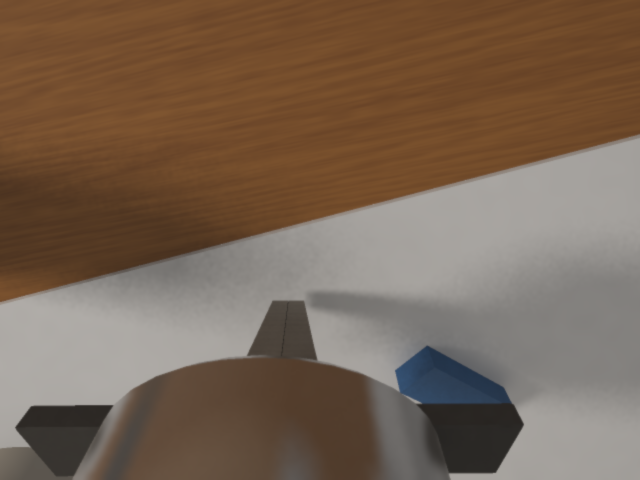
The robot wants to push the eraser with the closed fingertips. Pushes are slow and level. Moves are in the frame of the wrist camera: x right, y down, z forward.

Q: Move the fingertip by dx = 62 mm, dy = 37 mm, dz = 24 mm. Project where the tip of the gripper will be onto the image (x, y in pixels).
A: (435, 382)

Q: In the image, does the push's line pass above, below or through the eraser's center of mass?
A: Through it

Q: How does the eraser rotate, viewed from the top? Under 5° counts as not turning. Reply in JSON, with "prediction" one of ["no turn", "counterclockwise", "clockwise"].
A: {"prediction": "no turn"}

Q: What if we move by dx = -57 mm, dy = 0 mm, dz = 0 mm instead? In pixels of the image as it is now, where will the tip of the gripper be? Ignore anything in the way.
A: (134, 308)

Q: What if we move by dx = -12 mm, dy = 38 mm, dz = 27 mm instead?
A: (268, 381)

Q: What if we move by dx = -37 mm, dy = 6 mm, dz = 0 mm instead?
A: (188, 325)
